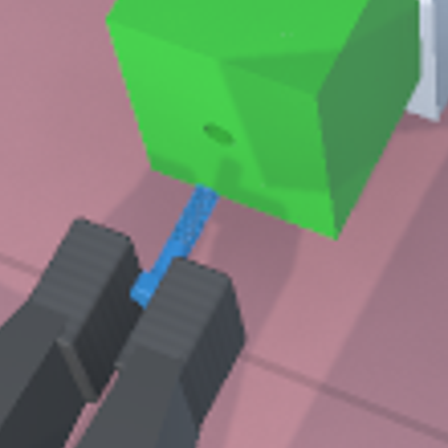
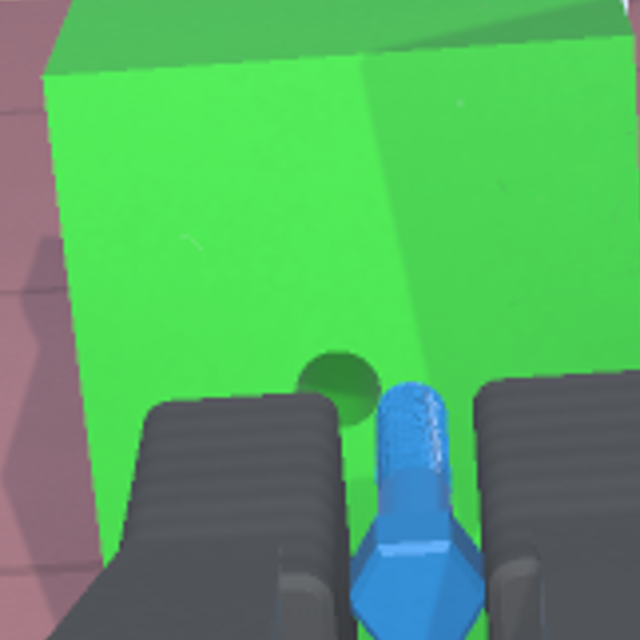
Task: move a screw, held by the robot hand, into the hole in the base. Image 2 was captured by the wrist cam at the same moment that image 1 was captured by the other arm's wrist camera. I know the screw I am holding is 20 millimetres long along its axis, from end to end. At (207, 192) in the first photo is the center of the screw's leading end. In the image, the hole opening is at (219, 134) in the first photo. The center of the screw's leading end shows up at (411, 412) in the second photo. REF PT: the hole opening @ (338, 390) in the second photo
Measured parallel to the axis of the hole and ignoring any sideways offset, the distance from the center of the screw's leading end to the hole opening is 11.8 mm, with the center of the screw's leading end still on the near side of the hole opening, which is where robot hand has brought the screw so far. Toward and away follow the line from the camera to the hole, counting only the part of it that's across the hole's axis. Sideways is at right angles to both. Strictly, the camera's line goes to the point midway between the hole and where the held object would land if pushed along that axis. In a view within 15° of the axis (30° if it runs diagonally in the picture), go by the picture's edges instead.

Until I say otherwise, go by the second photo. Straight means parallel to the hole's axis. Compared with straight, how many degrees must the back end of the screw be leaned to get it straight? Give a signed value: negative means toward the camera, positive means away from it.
-2°
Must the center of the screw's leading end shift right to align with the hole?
no
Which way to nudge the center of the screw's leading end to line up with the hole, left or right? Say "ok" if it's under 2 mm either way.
left
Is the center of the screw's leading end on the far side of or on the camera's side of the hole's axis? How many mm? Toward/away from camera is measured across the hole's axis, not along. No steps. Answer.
camera's side, 4.1 mm
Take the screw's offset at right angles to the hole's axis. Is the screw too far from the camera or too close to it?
Too close to the camera, by 4.1 mm.
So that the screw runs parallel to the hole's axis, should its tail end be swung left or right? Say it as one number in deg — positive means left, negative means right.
0
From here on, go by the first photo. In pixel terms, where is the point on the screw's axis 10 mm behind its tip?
(178, 247)
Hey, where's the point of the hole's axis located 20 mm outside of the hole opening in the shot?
(160, 238)
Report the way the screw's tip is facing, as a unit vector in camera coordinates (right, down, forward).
[0.40, -0.87, 0.28]
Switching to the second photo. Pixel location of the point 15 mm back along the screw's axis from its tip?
(416, 550)
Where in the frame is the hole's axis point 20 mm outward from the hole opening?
(333, 547)
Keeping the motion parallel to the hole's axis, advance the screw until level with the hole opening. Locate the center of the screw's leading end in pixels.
(408, 328)
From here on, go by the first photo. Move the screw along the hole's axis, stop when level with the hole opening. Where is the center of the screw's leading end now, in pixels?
(242, 130)
